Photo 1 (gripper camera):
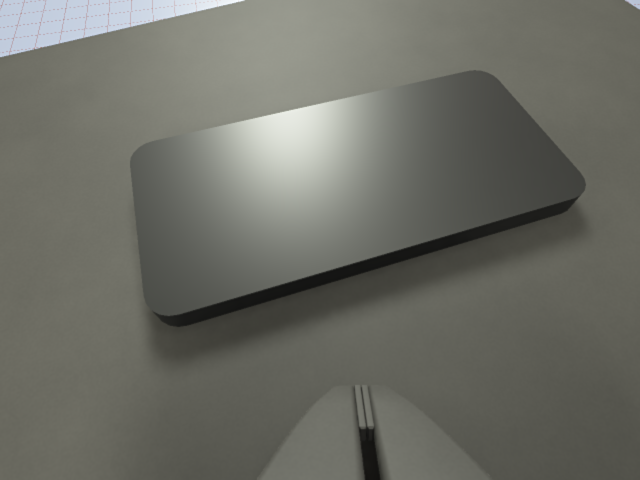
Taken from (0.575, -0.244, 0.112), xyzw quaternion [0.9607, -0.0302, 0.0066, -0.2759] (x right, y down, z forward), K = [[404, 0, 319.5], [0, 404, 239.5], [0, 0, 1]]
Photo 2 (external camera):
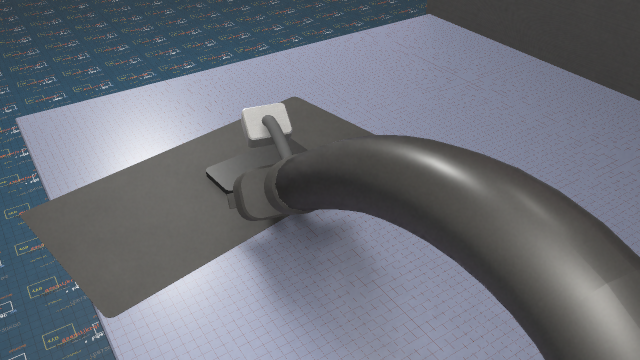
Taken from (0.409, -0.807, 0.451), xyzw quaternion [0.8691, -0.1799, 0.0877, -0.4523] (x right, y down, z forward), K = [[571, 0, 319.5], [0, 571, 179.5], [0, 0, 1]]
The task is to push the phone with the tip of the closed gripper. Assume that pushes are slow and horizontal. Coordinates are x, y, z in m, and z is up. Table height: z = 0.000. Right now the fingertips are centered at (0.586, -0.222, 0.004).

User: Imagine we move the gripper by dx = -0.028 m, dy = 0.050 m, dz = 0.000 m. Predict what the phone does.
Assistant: It slides, and turns clockwise by about 15° (seen from above).

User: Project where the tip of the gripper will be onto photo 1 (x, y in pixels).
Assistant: (254, 233)

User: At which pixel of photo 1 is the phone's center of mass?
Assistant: (351, 176)
